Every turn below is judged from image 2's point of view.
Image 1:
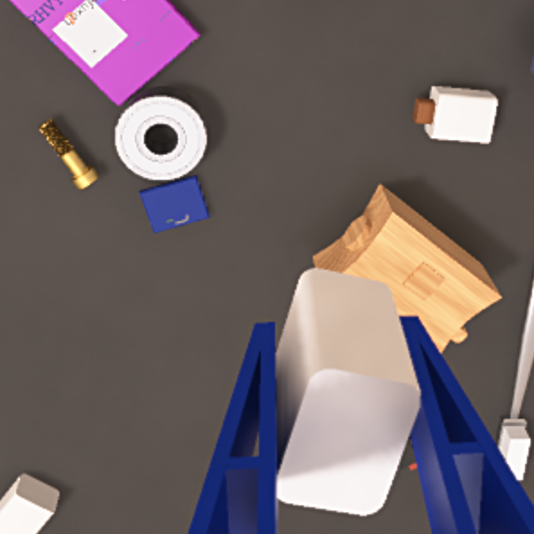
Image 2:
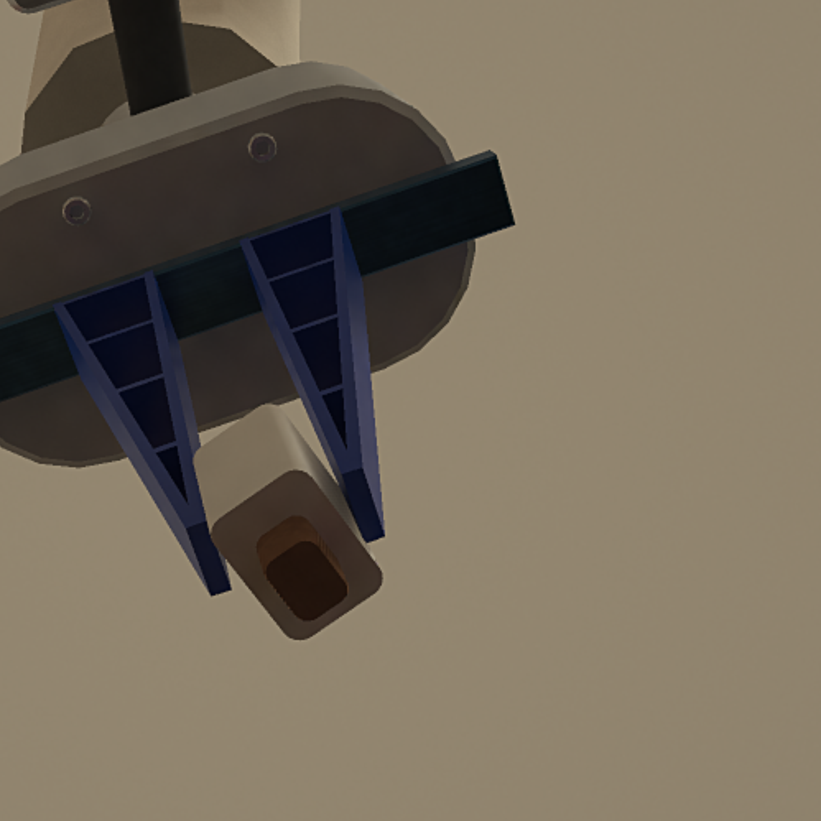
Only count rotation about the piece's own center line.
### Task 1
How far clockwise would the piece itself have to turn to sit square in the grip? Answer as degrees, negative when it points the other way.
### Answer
17
